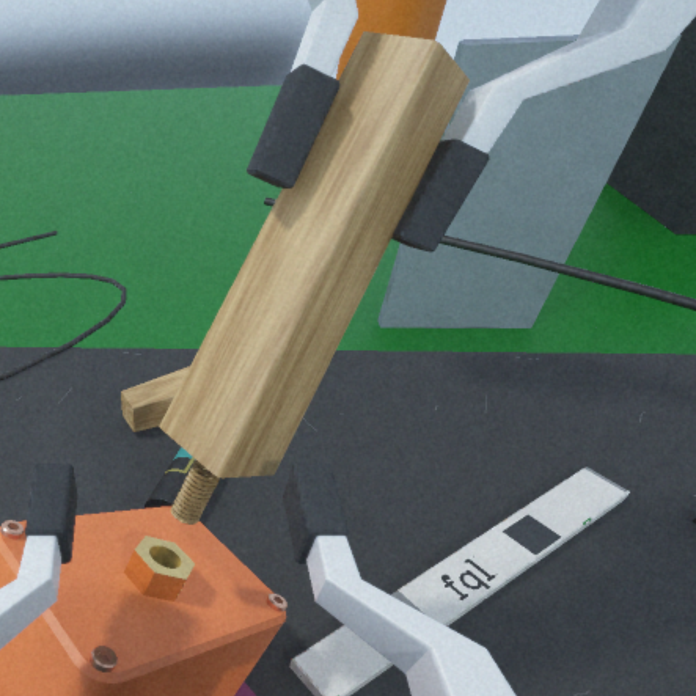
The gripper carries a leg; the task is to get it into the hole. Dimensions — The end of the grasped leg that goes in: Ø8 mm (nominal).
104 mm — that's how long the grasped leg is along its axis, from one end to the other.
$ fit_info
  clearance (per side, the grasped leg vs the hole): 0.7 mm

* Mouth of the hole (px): [165, 556]
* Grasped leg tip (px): [183, 516]
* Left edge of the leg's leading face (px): [170, 509]
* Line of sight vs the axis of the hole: 58°
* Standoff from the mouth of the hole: 13.4 mm
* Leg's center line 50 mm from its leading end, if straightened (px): [274, 337]
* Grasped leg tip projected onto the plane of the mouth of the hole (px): [164, 555]
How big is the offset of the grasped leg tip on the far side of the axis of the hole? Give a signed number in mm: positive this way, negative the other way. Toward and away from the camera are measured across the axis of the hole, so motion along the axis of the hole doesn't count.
0.4
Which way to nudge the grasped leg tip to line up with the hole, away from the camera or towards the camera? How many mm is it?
Towards, 0.4 mm
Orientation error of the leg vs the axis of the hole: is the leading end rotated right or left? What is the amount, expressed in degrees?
0°
